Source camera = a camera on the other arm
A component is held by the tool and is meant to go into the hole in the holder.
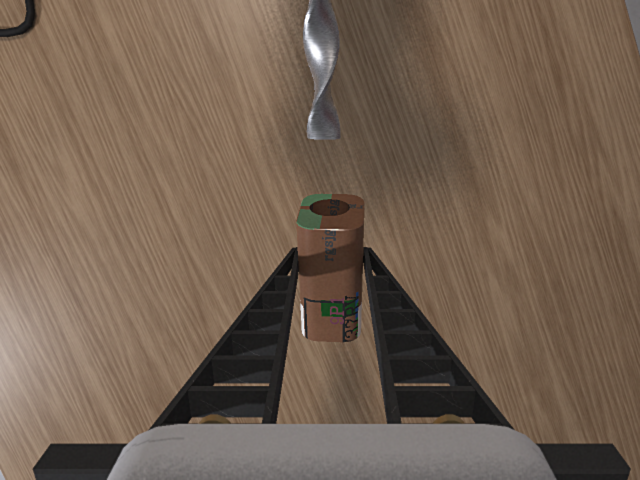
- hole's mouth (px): (329,207)
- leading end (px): (323,137)
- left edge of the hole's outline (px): (309,207)
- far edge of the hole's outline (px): (329,199)
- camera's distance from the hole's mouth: 17.0 cm
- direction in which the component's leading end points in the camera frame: [0.02, 0.90, 0.43]
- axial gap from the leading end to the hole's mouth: 25.1 mm
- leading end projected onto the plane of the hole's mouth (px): (325,206)

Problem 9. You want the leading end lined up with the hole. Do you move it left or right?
right

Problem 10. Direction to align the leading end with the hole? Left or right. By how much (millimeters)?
right, 1.7 mm

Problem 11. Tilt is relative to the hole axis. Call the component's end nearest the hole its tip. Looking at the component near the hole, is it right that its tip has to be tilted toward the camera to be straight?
No

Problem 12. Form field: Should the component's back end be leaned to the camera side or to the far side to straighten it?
The back end should be leaned 4.0° to the camera side.

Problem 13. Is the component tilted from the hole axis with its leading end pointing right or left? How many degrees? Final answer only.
right, 0.6°
